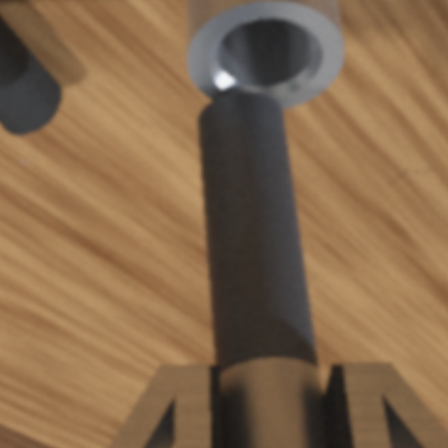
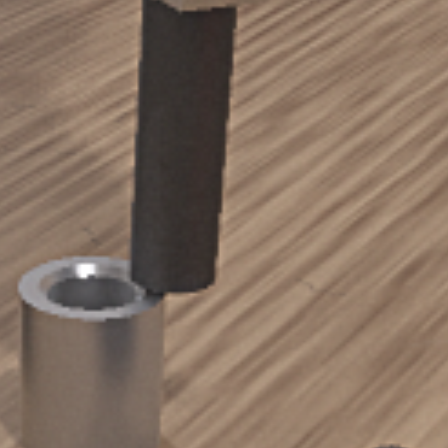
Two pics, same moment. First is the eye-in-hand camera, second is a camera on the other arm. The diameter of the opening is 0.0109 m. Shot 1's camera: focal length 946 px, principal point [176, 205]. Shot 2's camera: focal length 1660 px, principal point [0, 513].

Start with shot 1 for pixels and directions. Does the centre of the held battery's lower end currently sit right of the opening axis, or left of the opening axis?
left
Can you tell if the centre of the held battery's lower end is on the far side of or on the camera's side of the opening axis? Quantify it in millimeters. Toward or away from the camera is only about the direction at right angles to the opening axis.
far side, 9.0 mm
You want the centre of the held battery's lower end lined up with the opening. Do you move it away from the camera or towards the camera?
towards
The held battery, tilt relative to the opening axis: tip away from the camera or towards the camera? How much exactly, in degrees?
towards, 2.5°
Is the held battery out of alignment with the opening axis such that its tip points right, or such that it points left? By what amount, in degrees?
left, 2.2°
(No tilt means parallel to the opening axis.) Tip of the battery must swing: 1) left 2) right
2
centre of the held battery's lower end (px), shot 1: [240, 117]
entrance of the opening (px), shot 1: [265, 60]
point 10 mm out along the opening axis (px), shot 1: [270, 127]
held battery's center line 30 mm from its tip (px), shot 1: [264, 344]
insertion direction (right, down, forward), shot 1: [0.00, -0.81, 0.59]
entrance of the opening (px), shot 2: [92, 286]
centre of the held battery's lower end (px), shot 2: [171, 279]
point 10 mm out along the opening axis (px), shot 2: [94, 208]
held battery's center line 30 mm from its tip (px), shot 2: [188, 28]
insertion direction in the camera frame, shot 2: [0.01, 0.84, 0.54]
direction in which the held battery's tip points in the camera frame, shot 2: [-0.01, 0.87, 0.50]
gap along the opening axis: 0.4 mm
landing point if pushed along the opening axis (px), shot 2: [171, 282]
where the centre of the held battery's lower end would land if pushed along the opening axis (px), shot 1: [240, 115]
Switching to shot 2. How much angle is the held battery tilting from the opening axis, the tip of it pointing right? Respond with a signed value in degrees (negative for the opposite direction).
-1.0
